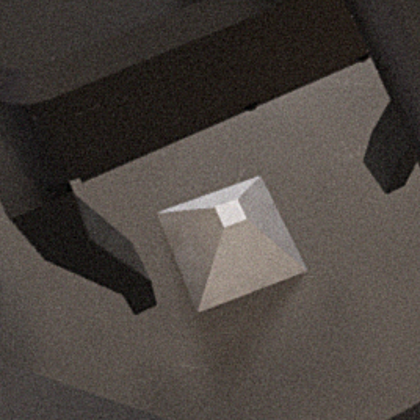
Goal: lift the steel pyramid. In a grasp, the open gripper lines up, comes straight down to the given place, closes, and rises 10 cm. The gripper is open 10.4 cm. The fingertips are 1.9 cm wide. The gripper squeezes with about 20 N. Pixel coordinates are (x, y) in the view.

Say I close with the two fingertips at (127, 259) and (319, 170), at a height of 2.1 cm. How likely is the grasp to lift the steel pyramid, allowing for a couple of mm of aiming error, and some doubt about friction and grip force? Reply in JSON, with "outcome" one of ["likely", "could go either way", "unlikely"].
{"outcome": "unlikely"}
